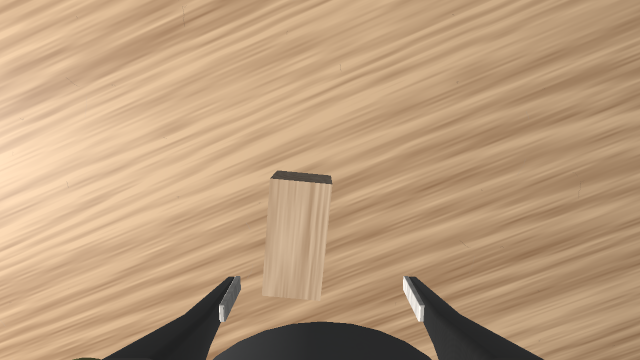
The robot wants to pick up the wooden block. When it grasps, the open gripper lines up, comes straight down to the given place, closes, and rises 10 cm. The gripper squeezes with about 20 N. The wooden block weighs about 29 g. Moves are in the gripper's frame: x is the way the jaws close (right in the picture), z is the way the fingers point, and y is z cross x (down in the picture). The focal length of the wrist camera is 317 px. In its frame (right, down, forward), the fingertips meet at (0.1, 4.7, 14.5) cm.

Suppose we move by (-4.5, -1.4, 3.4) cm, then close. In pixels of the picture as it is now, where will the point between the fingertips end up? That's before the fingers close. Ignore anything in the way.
(239, 229)

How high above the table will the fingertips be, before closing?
0.7 cm

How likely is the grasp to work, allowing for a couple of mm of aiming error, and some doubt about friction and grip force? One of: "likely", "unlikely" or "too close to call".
unlikely
